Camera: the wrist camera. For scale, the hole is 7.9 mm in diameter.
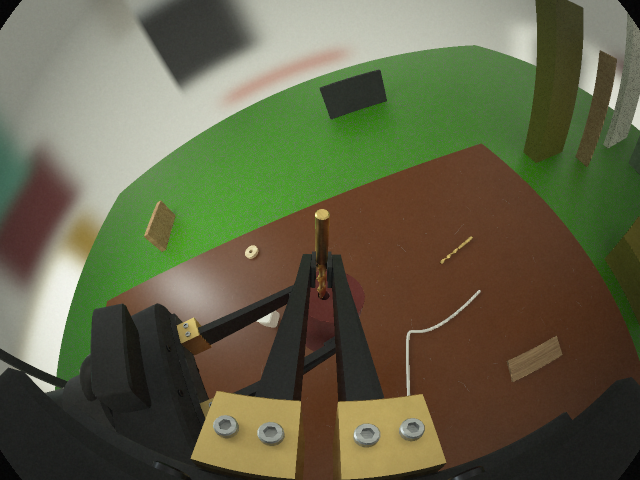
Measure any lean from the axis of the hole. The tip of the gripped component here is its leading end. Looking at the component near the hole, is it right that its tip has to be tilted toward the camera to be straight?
Yes
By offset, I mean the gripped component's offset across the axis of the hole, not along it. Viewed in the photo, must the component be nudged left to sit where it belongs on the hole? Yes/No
No
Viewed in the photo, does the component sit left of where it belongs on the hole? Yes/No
Yes
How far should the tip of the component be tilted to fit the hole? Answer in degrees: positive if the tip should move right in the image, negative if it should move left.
-2°
